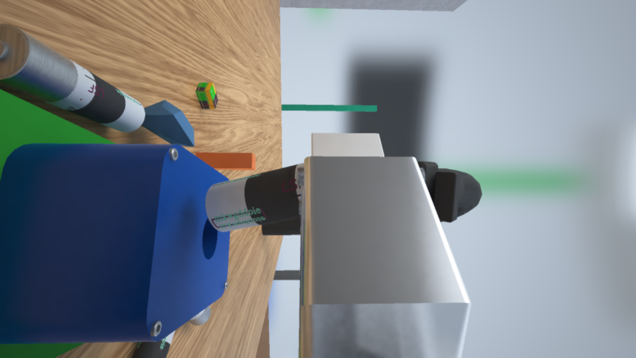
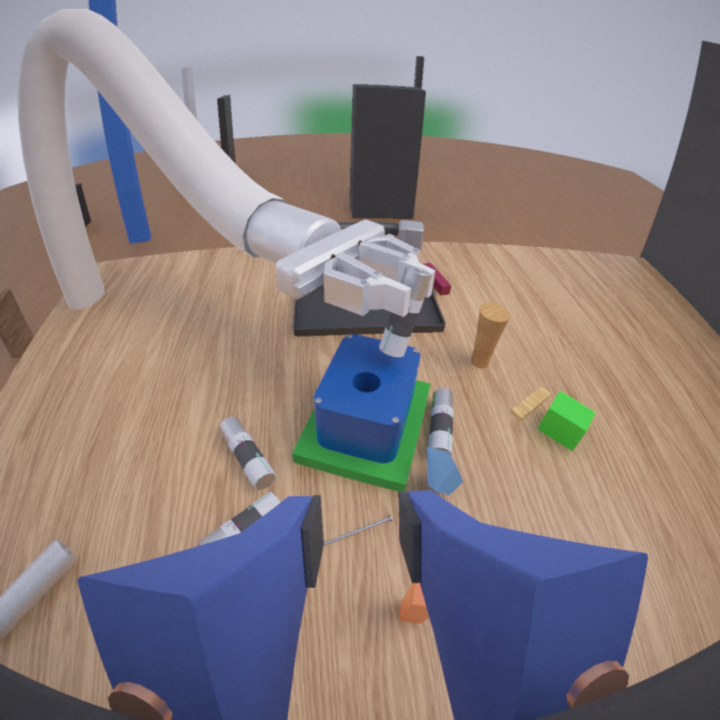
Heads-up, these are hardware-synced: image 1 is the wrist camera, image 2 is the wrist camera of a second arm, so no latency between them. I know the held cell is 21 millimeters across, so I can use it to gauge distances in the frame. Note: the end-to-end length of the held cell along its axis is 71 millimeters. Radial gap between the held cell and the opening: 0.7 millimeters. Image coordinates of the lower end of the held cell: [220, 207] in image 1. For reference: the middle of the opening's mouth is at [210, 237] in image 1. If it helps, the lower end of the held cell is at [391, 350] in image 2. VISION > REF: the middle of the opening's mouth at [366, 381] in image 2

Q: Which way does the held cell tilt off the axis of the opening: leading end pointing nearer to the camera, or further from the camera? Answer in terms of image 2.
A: Nearer
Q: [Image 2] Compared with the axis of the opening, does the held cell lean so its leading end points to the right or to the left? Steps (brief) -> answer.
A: Leading end at [391, 350]
50 mm back along its center line: [411, 294]
If it were straight, that would be at [397, 300]
The difference has a component of 13.9 px to the right
At about 1.34 px/mm, that's 13.9 / 1.34 = 10.4 mm
Its rear end leans asin(10.4 / 50) = 12° that way, so its leading end points to the left
Final answer: Left
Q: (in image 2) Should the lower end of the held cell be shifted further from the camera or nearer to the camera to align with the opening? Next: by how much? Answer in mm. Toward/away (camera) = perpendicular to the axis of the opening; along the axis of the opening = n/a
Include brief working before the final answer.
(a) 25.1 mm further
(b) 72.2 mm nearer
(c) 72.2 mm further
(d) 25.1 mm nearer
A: Image 2: leading end at [391, 350], opening at [366, 381]
Image 1: leading end at [220, 207], opening at [210, 237]
Let g be the gap along the axis, d the offset away from image 2's camera, and s the offset to the right in image 2
s ≈ 17.6 mm
In image 2 it looks 26.4 mm out along the axis: 0.69 g + 0.72 d - 0.03 s = 26.4
In image 1 it looks 3.3 mm out along the axis: 0.95 g - 0.31 d - 0.06 s = 3.3
Solving: g = 12.8 mm, d = 25.1 mm
Final answer: d
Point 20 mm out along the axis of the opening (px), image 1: [249, 236]
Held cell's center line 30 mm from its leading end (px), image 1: [284, 194]
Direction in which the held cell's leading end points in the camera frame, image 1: [-0.94, 0.21, 0.26]
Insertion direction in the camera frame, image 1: [-1.00, 0.00, -0.03]
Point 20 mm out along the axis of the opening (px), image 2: [367, 363]
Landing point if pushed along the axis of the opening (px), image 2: [390, 362]
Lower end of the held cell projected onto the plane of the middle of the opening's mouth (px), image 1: [190, 207]
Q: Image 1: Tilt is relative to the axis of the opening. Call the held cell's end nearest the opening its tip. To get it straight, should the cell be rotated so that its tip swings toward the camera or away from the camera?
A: Toward the camera
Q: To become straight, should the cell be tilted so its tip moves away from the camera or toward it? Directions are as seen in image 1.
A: It should be tilted so its tip moves toward the camera.
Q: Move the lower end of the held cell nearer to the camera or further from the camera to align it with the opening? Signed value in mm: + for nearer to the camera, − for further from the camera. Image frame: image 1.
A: -27.2
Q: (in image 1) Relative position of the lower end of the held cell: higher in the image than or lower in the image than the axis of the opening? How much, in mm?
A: Higher, 13.7 mm
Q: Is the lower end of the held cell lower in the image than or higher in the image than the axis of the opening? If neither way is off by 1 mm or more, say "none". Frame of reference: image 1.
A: Higher
